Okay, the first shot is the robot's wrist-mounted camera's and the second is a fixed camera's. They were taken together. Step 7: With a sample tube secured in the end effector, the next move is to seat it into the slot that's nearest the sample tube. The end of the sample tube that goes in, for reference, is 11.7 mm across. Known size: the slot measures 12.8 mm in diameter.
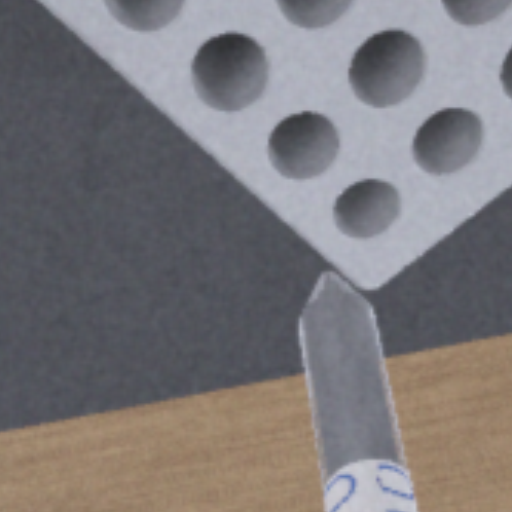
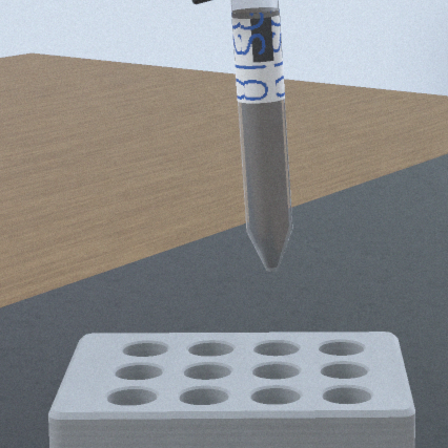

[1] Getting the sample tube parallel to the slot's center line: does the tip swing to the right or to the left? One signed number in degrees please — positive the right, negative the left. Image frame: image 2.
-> -3.4
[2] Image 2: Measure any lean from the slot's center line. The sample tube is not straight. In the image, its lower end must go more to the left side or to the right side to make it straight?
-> left
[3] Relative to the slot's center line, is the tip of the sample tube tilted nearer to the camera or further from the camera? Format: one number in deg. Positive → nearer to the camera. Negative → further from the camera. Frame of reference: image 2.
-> -0.1
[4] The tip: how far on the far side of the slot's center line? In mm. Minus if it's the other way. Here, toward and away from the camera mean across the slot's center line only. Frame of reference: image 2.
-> -0.7
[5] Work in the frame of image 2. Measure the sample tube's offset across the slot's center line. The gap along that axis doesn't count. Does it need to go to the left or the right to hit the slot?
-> right
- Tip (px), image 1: (328, 279)
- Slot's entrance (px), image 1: (303, 149)
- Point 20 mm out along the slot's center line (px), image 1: (321, 222)
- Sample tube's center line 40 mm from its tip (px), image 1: (363, 468)
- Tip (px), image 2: (272, 269)
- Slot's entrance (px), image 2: (275, 394)
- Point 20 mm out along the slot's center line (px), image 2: (275, 320)
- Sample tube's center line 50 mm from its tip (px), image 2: (259, 74)
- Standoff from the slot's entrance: 33.8 mm
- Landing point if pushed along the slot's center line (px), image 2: (272, 395)
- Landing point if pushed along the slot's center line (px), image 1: (298, 149)
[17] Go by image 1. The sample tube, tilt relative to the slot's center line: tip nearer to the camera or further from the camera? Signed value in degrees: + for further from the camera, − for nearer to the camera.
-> +2.9
